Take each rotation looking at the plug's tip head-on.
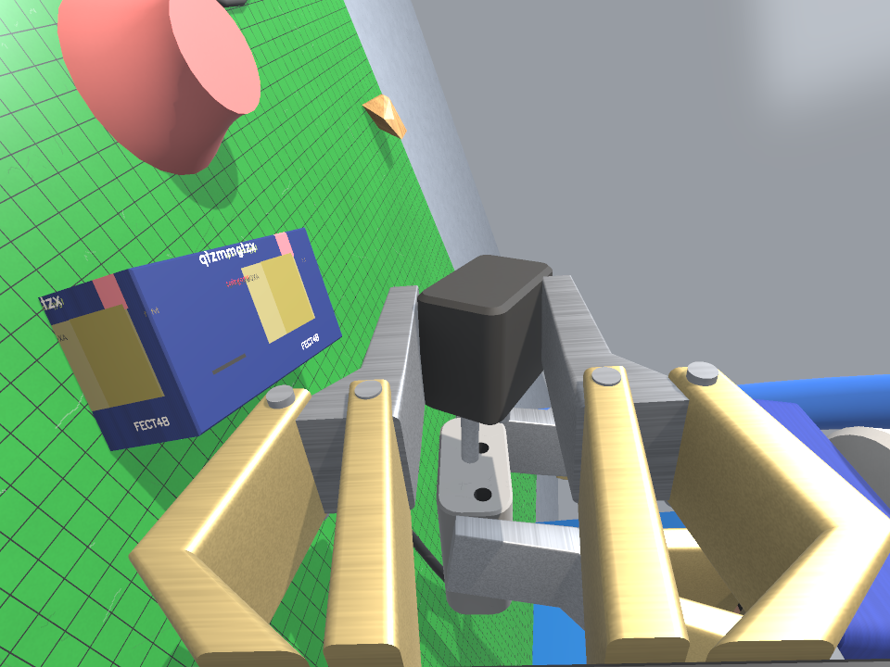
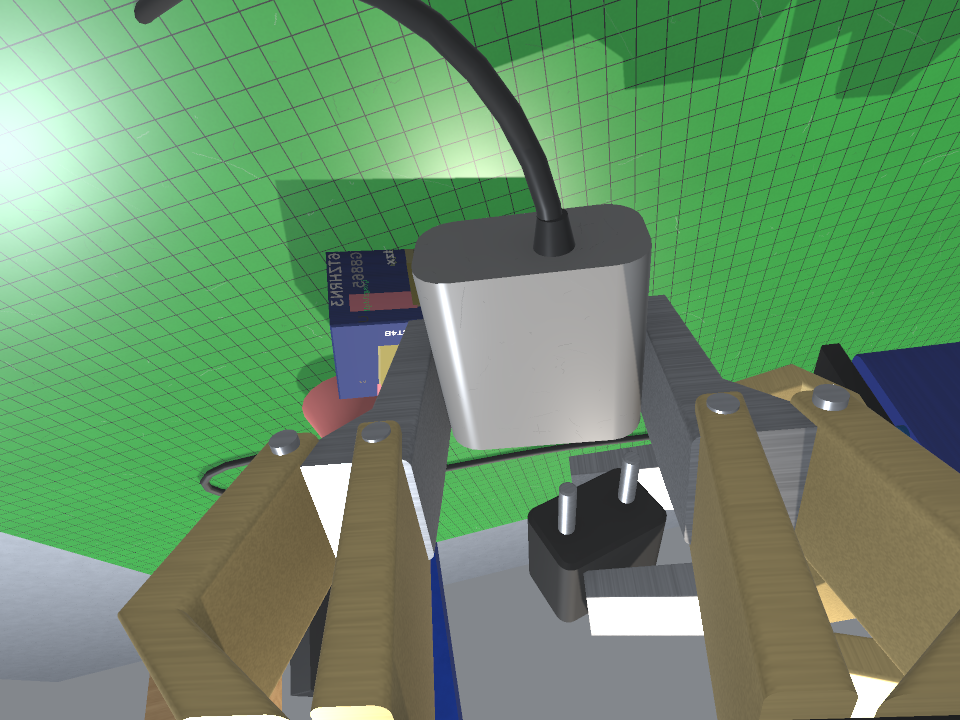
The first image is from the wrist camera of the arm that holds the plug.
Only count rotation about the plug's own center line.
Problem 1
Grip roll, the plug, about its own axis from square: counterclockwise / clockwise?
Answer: counterclockwise
